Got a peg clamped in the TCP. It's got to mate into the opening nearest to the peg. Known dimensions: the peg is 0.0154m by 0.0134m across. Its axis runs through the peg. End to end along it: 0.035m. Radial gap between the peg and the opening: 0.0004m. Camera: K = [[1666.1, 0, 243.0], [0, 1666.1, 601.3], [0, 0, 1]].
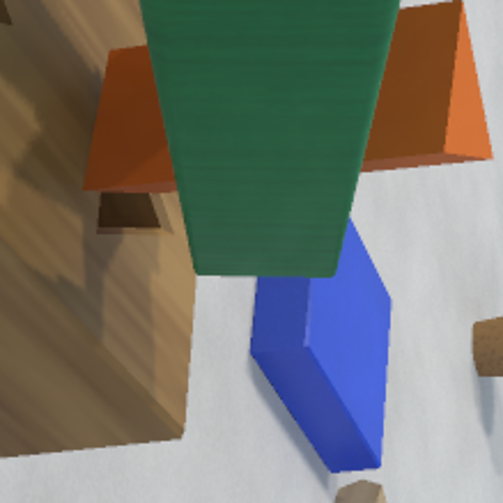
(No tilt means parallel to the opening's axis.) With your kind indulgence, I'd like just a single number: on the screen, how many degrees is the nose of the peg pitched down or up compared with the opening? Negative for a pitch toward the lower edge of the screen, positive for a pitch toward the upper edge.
+3°
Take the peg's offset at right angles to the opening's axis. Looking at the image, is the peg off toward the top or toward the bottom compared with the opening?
It's off toward the top of the image.
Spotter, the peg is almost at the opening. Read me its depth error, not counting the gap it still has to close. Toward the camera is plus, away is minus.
+3.9 mm
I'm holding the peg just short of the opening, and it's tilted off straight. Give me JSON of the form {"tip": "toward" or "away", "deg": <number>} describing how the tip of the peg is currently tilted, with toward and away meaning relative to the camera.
{"tip": "away", "deg": 5}
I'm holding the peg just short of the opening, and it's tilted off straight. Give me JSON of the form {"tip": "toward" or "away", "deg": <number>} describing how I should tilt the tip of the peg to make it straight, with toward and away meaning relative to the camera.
{"tip": "toward", "deg": 5}
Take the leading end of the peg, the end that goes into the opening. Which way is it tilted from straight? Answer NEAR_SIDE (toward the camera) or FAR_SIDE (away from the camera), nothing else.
FAR_SIDE
